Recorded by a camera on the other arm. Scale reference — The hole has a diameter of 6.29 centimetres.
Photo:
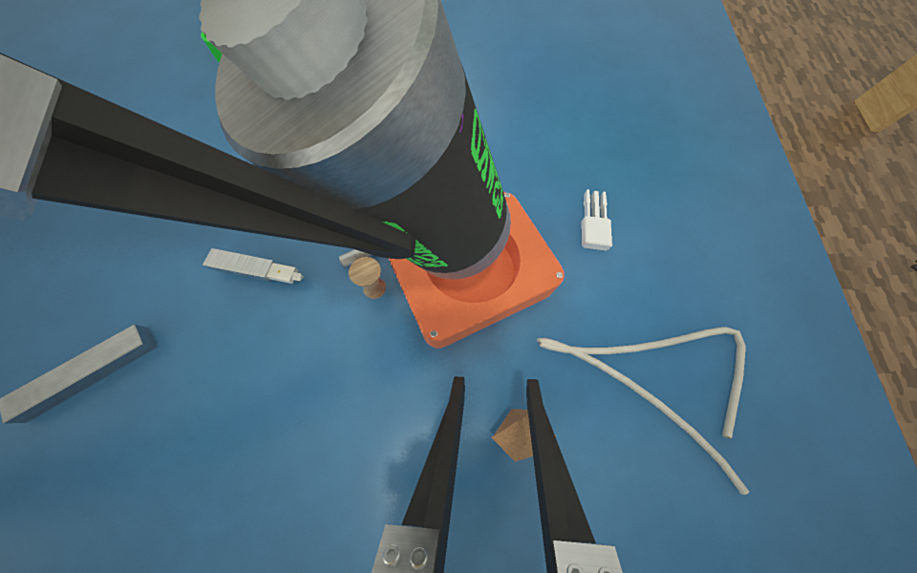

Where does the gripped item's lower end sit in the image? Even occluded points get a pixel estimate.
(457, 228)
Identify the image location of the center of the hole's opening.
(472, 257)
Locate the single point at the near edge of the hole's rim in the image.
(467, 302)
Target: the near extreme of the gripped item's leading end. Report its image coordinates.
(455, 276)
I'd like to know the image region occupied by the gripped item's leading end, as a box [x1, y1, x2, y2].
[412, 182, 507, 276]
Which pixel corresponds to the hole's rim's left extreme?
(424, 251)
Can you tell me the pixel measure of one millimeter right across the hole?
1.5
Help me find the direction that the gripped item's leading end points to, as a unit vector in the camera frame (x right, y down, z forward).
[0.29, 0.20, 0.94]
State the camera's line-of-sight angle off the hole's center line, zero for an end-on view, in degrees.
27°
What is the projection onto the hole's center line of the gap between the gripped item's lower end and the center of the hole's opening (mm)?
35.7 mm
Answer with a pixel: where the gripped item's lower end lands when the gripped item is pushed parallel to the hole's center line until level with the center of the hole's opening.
(455, 258)
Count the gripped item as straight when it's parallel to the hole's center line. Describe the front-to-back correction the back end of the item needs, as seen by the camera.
Leaning away from the camera
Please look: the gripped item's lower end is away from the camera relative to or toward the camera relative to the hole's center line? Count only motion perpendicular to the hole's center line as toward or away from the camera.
Toward
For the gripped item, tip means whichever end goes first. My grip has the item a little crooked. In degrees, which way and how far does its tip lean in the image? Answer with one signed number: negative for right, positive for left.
-18°
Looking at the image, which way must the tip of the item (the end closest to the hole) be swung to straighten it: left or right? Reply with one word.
left
